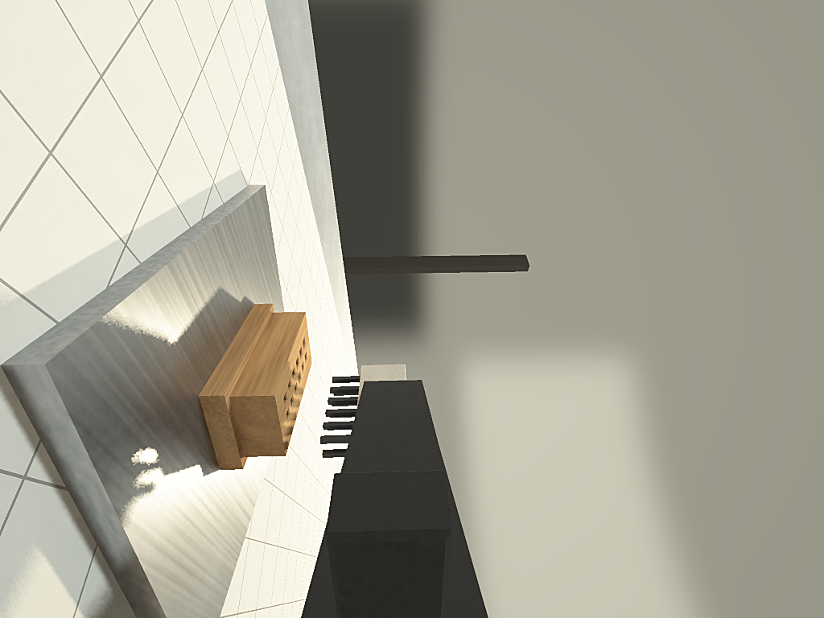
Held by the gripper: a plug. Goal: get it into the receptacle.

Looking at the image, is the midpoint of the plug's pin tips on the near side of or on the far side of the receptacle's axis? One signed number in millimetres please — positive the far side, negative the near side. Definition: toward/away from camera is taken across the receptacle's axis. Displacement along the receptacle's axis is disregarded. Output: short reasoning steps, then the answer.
Leading end at (327, 413), receptacle at (296, 376)
Gap along the axis ≈ 7.3 mm
Pushed straight in, it lands at (302, 414)
Its miss has a component of 7.0 px to the far side
Scale that way ≈ 0.77 px/mm
Offset = 7.0 / 0.77 = 9.1 mm
Final answer: +9.1
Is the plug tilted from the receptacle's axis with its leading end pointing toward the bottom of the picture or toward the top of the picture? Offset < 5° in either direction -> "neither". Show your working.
Leading end at (327, 413)
10 mm back along its center line: (361, 412)
If it were straight, that would be at (361, 413)
The difference has a component of 0.5 px toward the top of the picture
At about 3.51 px/mm, that's 0.5 / 3.51 = 0.1 mm
Its tail end leans asin(0.1 / 10) = 1° that way, so its leading end points toward the bottom of the picture
Final answer: neither
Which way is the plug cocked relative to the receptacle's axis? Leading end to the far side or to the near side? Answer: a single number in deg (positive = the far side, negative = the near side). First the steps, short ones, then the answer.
If it were straight, the plug would be seen about 81° from end-on
It's seen about 81° from end-on
Its tail end leans 81 - 81 = 0°
Final answer: 0
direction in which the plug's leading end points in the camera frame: [-1.00, 0.03, -0.02]
